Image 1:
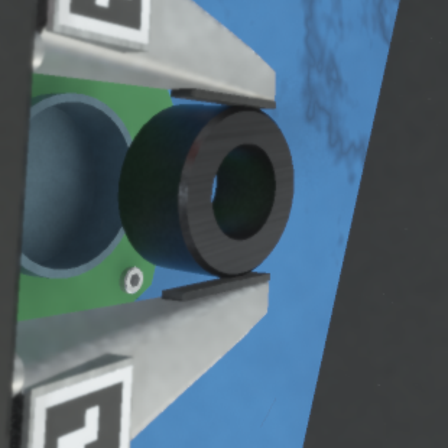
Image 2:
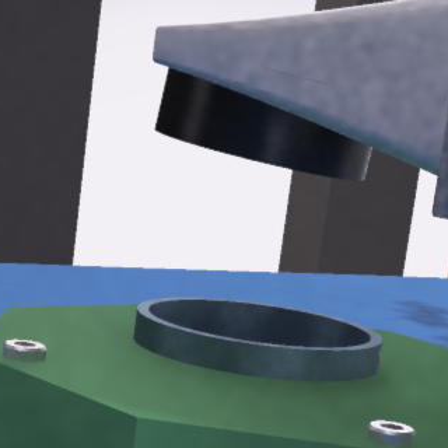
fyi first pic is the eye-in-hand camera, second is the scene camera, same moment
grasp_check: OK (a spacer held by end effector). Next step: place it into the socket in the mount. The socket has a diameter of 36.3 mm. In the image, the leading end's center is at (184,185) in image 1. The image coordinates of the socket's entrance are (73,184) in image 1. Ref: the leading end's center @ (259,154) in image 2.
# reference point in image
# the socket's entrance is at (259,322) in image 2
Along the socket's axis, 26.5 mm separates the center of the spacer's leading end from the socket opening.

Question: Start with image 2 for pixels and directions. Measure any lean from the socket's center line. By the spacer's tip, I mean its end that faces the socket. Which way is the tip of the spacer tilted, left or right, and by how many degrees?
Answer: Left, 6 degrees
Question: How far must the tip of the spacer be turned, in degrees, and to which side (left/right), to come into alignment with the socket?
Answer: 6 degrees, right
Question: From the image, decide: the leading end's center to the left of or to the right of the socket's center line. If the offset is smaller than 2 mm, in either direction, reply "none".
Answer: Left
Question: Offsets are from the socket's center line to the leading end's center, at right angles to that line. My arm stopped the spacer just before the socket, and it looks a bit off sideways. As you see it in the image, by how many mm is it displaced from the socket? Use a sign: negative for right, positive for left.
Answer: +4 mm
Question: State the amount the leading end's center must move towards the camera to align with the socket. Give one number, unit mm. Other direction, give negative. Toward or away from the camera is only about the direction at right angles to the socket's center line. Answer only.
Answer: +2
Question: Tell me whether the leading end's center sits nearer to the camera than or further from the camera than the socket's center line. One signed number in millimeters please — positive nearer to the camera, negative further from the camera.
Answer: -2
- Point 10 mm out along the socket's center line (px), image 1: (108,185)
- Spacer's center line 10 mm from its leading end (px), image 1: (220,189)
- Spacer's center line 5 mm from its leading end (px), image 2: (266,123)
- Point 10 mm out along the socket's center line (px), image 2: (268,261)
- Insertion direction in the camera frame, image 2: [-0.12, 0.96, 0.23]
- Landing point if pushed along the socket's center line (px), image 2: (237,317)
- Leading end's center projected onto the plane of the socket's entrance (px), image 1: (88,182)
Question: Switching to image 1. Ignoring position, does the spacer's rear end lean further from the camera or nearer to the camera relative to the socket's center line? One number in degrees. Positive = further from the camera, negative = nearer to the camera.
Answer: -5
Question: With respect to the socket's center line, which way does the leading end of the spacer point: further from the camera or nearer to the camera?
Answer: Further
